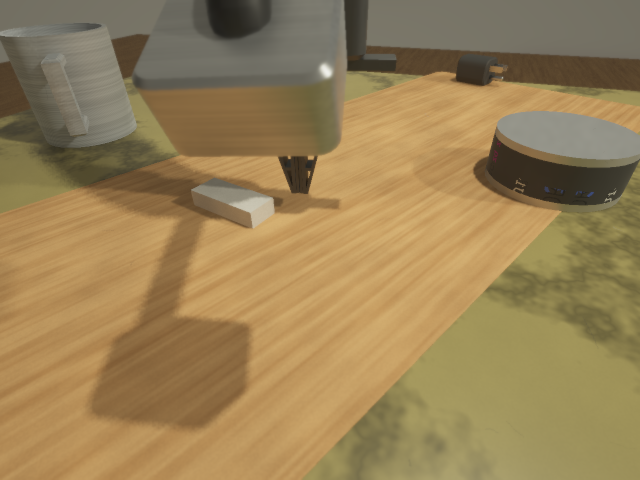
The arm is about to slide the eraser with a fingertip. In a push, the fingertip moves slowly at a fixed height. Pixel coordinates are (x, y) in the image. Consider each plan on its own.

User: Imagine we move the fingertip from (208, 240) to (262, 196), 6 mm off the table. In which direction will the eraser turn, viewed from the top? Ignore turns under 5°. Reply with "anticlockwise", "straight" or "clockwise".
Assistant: anticlockwise

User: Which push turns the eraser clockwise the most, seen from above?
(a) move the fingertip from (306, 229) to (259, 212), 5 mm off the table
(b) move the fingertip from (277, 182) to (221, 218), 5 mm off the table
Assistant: (b)

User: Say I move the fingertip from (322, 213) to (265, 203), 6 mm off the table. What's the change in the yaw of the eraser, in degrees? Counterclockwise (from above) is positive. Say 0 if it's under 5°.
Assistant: 0

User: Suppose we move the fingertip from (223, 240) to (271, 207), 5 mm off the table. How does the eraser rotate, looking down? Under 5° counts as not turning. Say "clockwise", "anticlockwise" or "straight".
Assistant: anticlockwise

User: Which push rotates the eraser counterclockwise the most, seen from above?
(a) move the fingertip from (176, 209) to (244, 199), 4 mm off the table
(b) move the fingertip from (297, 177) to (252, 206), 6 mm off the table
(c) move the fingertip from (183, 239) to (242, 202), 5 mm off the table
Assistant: (c)

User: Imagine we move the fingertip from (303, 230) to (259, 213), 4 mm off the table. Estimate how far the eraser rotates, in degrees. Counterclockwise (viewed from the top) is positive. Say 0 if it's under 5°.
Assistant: 0

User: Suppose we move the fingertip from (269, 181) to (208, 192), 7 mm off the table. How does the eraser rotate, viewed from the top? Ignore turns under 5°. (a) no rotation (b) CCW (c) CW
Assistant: b
